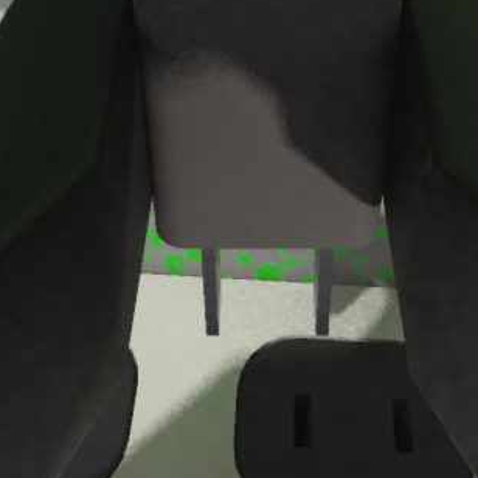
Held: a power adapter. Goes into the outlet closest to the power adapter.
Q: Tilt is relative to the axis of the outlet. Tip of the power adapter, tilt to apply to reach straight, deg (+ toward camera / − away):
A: -4°

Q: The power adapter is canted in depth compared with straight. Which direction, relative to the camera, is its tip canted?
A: Toward the camera

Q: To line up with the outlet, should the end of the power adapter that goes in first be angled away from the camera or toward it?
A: away

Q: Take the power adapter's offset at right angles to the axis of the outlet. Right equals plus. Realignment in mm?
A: 12.4 mm

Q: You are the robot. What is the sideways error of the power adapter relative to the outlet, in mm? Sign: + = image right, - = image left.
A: -12.4 mm

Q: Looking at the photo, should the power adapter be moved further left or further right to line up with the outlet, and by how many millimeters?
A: Further right, 12.4 mm

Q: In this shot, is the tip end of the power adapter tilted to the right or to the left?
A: It's tilted to the right.

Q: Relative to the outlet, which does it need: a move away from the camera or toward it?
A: toward

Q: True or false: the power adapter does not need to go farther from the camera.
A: True

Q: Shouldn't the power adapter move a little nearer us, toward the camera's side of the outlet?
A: Yes

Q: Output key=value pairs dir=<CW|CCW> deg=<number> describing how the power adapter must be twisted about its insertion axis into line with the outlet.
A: dir=CW deg=2

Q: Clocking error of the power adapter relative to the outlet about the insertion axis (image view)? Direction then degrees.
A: CCW 2 deg
